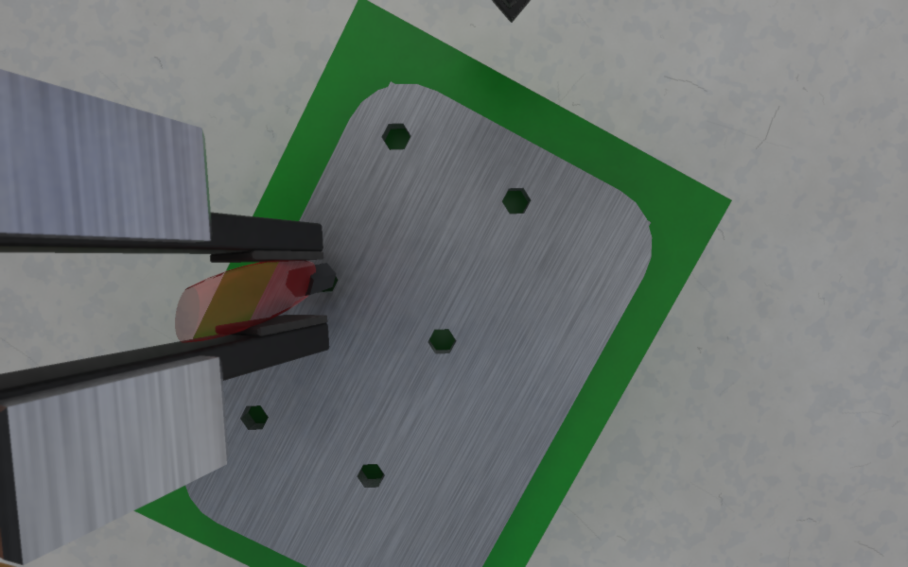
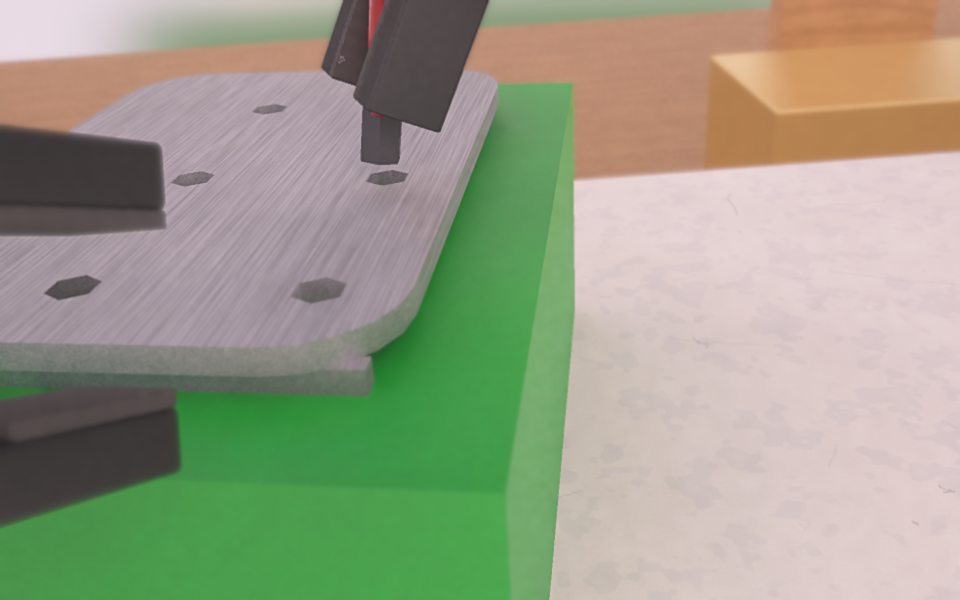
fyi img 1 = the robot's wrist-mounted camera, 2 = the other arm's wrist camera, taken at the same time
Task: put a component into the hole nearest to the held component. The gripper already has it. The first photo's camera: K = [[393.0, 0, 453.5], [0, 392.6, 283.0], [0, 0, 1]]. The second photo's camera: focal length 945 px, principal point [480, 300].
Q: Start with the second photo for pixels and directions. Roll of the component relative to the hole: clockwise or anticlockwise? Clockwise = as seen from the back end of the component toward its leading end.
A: Anticlockwise
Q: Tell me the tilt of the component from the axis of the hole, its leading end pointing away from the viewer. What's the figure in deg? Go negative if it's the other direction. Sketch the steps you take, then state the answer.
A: Leading end at [380, 161]
10 mm back along its center line: [383, 98]
If it were straight, that would be at [373, 99]
The difference has a component of 2.3 px away from the viewer
At about 1.74 px/mm, that's 2.3 / 1.74 = 1.3 mm
Its back end leans asin(1.3 / 10) = 7° that way, so its leading end points toward the viewer
Answer: -7
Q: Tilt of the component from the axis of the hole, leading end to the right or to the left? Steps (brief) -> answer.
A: Leading end at [380, 161]
10 mm back along its center line: [383, 98]
If it were straight, that would be at [373, 99]
The difference has a component of 9.8 px to the right
At about 6.42 px/mm, that's 9.8 / 6.42 = 1.5 mm
Its back end leans asin(1.5 / 10) = 9° that way, so its leading end points to the left
Answer: Left
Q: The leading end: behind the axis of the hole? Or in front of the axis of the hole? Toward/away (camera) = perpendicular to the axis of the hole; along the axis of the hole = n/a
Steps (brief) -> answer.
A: The second photo: leading end at [380, 161], hole at [387, 177]
The first photo: leading end at [323, 275], hole at [323, 280]
Let g be the gap along the axis, d the offset away from the second photo's camera, and s the offset to the right in the second photo
s ≈ -0.8 mm
In the second photo it looks 2.7 mm out along the axis: 0.94 g + 0.34 d = 2.7
In the first photo it looks -1.1 mm across the axis (down is positive): 0.92 d - 0.4 s = -1.1
Solving: g = 3.4 mm, d = -1.5 mm
Answer: In front
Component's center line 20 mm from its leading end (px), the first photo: [272, 290]
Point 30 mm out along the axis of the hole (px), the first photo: [268, 290]
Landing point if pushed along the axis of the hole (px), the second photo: [382, 181]
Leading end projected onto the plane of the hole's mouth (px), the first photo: [328, 275]
